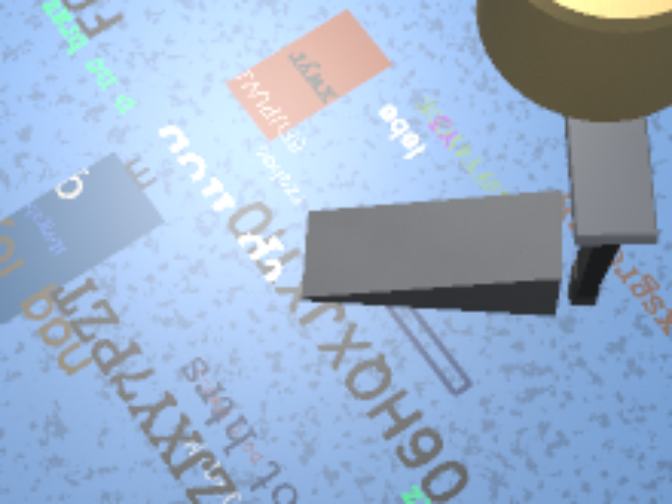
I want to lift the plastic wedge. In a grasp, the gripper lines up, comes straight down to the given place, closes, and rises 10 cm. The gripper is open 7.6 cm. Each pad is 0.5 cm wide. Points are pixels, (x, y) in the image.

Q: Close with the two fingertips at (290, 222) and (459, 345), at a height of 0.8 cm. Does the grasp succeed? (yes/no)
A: no
